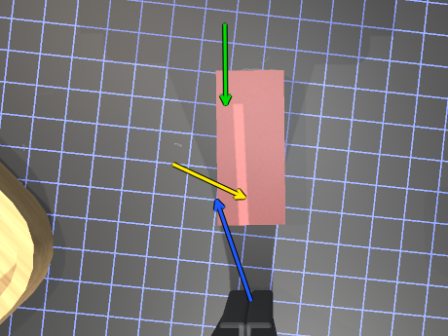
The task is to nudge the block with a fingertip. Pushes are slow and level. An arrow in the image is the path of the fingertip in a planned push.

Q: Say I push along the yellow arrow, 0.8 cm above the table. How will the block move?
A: It slides, and turns counterclockwise by about 30° (seen from above).
